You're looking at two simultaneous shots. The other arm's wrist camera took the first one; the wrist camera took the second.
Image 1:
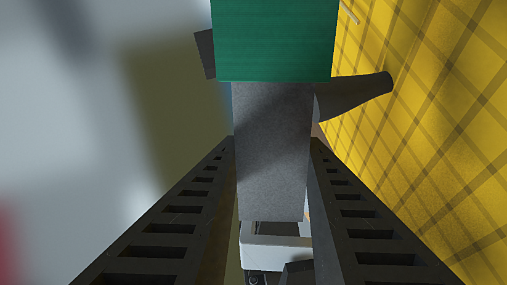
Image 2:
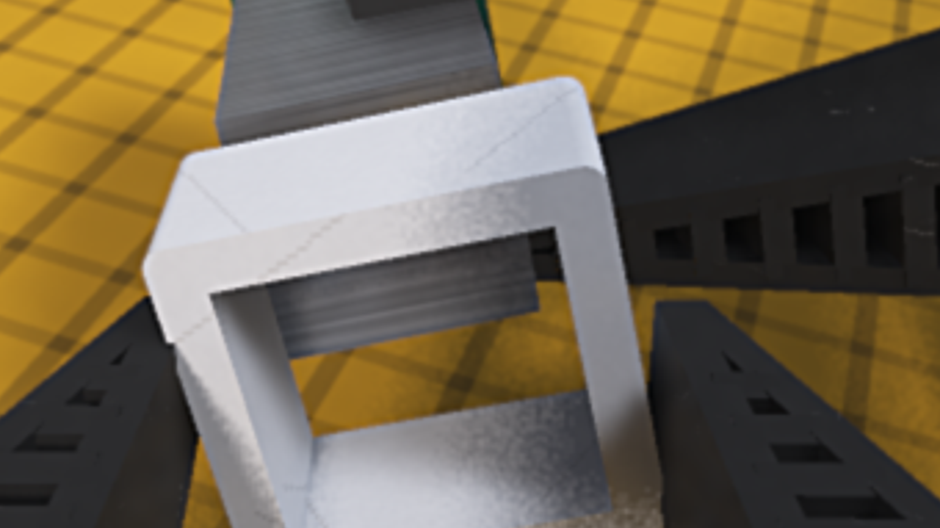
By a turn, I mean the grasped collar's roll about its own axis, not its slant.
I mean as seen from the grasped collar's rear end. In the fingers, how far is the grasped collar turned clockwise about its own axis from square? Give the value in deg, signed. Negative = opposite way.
-12.9
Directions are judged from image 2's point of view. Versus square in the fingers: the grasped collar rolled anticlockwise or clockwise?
anticlockwise
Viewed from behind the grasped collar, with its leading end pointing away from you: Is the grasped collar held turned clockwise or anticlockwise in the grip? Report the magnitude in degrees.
anticlockwise, 12.9 deg
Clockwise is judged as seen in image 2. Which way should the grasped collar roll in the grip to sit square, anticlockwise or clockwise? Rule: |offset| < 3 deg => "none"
clockwise
